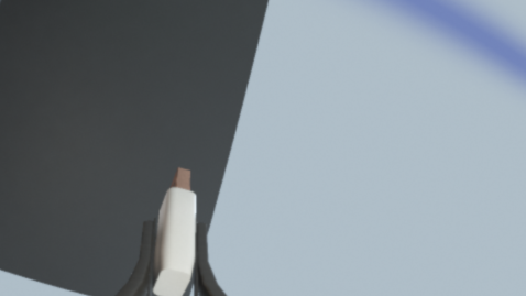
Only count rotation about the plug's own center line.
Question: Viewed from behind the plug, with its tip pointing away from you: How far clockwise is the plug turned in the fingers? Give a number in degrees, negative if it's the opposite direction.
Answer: 15
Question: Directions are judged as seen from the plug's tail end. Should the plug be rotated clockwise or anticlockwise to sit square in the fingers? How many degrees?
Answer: 15° anticlockwise
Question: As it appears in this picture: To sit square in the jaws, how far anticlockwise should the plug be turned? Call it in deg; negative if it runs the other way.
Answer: 15
